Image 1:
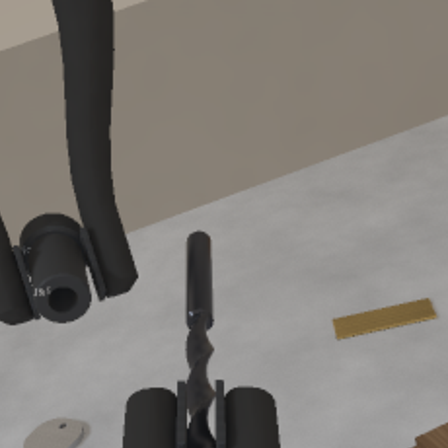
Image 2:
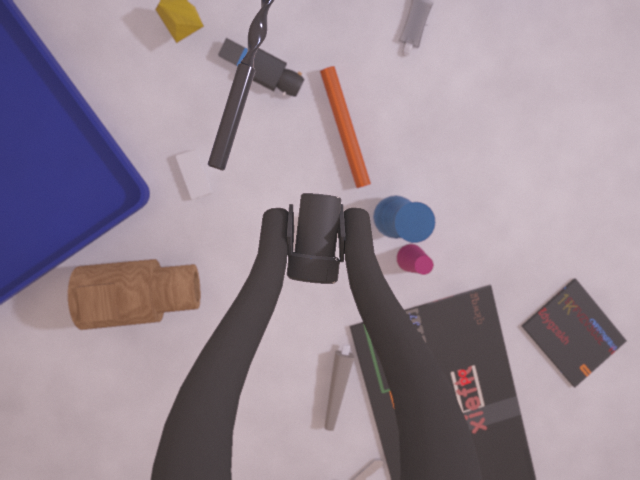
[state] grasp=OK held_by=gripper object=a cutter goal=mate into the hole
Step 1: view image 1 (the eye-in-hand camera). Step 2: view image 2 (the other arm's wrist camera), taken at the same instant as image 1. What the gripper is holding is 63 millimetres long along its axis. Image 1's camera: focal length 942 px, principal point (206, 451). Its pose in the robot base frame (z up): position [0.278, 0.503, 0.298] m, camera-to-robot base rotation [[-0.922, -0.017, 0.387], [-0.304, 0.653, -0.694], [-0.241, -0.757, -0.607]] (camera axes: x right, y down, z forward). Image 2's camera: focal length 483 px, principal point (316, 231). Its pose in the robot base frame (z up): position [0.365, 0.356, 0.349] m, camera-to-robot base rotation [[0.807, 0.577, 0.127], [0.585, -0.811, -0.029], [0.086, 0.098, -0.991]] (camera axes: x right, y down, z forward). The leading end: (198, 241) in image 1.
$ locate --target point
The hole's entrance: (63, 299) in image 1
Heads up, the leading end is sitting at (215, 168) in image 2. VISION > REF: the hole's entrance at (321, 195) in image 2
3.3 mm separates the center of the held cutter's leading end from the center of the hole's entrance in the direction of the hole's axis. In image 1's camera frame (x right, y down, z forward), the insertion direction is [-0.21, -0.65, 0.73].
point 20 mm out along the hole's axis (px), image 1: (73, 357)
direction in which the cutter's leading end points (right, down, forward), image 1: [-0.01, -0.66, 0.75]
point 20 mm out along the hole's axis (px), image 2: (329, 125)
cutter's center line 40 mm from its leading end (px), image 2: (260, 22)
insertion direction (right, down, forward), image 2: [-0.11, 0.99, -0.01]
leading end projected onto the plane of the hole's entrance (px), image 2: (214, 181)
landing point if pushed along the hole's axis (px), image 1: (195, 232)
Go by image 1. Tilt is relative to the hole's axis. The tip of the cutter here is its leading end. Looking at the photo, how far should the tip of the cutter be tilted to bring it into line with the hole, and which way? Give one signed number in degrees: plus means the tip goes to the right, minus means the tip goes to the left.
-11°
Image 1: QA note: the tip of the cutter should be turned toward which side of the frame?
Left
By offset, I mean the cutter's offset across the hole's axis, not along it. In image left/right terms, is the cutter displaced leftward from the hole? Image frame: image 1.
No
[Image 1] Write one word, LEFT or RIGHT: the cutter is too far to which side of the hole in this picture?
RIGHT
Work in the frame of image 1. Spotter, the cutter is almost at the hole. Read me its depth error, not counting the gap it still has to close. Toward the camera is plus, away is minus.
+6.6 mm
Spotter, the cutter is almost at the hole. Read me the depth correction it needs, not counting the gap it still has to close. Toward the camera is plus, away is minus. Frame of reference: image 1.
-6.6 mm
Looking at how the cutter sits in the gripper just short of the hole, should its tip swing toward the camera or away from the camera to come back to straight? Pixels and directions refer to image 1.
Its tip should swing 2° toward the camera.
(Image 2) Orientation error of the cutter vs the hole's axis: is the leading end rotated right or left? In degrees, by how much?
left, 11°
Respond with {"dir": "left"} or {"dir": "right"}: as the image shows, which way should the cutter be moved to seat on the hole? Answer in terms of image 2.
{"dir": "right"}
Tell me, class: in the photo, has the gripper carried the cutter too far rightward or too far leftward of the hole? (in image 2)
It has carried it too far leftward.
